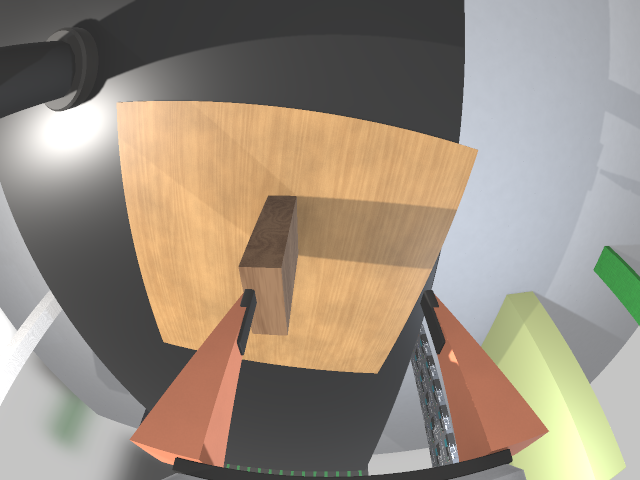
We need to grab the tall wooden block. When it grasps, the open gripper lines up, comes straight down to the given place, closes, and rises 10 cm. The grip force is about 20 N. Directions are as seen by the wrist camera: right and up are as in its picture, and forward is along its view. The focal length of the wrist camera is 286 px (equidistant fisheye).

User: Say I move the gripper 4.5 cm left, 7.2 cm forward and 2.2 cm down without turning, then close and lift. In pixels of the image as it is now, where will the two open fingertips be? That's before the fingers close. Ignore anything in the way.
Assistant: (223, 303) and (337, 307)

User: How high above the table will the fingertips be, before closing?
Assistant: 7.8 cm

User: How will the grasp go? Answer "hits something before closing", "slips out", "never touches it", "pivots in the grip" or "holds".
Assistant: holds

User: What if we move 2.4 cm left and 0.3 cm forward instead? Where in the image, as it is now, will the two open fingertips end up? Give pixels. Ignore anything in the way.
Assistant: (218, 293) and (381, 297)

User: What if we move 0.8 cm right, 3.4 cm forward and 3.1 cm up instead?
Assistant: (277, 241) and (416, 243)

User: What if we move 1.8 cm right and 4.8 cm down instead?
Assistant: (289, 372) and (442, 367)

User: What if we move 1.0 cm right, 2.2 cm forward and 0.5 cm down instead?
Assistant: (278, 296) and (423, 296)

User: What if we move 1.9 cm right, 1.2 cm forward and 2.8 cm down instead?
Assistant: (291, 336) and (439, 333)

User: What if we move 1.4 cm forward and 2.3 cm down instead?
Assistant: (261, 326) and (412, 327)

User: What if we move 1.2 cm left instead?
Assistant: (235, 295) and (402, 297)

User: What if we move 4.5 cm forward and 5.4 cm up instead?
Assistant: (269, 209) and (401, 211)
